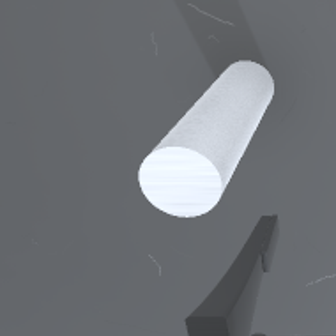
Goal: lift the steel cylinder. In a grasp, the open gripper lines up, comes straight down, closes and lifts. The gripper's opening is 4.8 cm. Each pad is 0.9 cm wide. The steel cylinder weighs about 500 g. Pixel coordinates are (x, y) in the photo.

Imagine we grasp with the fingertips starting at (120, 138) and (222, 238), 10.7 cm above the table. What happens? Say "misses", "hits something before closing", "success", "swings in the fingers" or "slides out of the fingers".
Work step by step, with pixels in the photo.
Way in: clear.
Between the pads: nothing. They close 0.5 cm short of it.
Answer: misses
